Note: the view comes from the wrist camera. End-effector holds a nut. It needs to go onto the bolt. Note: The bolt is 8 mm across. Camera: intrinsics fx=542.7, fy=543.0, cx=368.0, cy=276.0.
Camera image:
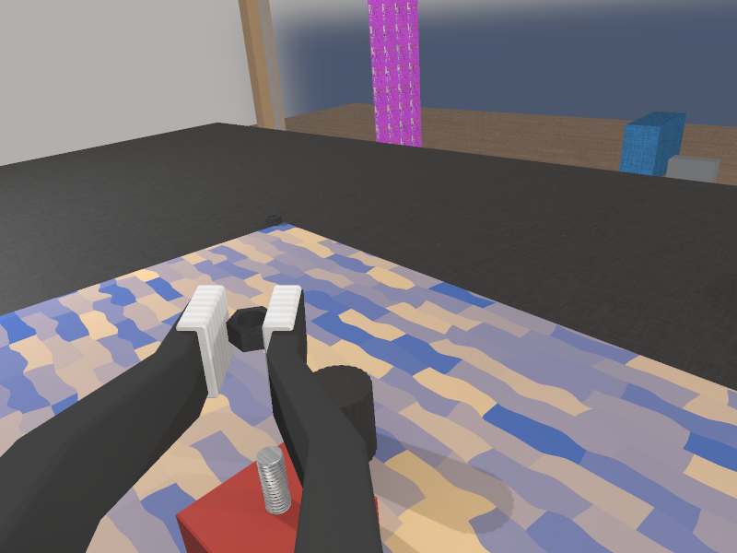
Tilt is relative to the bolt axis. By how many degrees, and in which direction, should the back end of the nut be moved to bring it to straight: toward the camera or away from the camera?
5°, away from the camera
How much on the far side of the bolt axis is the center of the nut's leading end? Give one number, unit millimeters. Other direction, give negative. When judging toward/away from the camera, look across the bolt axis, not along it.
16.8
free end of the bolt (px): [269, 454]
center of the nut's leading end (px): [254, 338]
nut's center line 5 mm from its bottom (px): [252, 324]
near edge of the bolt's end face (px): [270, 463]
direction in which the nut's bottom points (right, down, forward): [0.00, 0.87, 0.49]
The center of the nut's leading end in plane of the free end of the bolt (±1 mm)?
no
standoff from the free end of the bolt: 29.5 mm
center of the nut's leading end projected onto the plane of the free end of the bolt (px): [268, 417]
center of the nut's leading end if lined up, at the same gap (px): [253, 370]
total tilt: 5 degrees
